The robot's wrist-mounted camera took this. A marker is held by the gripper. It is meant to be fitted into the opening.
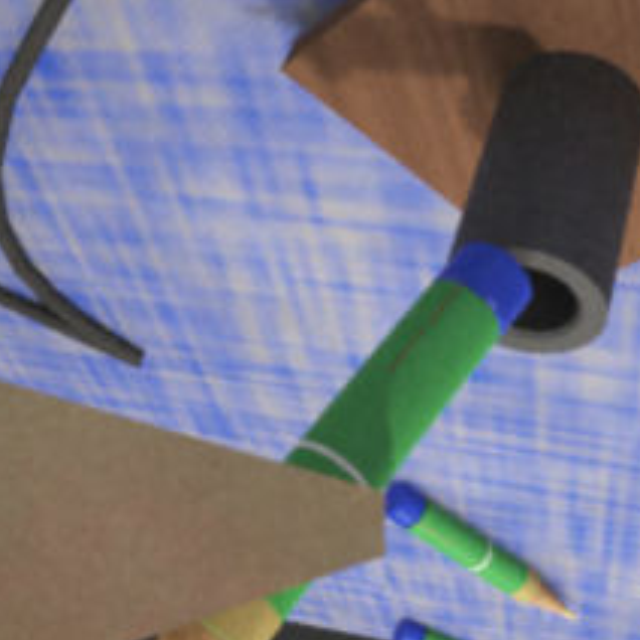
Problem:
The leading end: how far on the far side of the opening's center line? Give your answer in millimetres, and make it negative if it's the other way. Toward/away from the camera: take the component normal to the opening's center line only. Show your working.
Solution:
Leading end at (497, 270), opening at (523, 303)
Gap along the axis ≈ 5.3 mm
Pushed straight in, it lands at (505, 243)
Its miss has a component of 53.7 px toward the camera
Scale that way ≈ 4.07 px/mm
Offset = 53.7 / 4.07 = 13.2 mm
=> -13.2
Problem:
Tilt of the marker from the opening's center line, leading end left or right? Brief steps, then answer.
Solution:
Leading end at (497, 270)
50 mm back along its center line: (285, 536)
If it were straight, that would be at (411, 590)
The difference has a component of 136.7 px left
At about 8.16 px/mm, that's 136.7 / 8.16 = 16.8 mm
Its back end leans asin(16.8 / 50) = 20° that way, so its leading end points right
=> right
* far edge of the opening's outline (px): (515, 333)
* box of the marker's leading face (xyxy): [467, 243, 528, 298]
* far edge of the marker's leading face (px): (492, 291)
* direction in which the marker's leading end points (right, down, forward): [0.52, -0.75, 0.42]
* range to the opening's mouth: 17.8 cm
